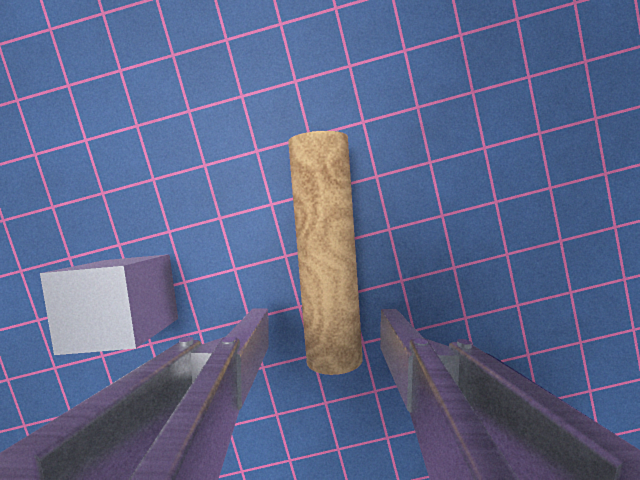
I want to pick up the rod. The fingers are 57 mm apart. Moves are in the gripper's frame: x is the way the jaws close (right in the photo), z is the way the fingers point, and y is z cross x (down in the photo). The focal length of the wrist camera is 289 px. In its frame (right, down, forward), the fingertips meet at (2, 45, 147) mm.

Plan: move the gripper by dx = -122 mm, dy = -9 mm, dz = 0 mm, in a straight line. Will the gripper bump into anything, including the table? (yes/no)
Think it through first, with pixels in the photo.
Path of the gripper's tip: (324, 328) to (86, 309)
Height above the table: 27 mm to 27 mm
After 15 mm, a finger hits the rod at (351, 345).
Answer: yes

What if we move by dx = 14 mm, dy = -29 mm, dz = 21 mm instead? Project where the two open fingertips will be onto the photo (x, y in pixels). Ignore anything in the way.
(298, 264) and (398, 265)

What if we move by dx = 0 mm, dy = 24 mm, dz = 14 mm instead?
(273, 360) and (375, 361)

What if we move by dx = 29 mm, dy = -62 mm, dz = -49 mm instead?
(327, 200) and (507, 200)
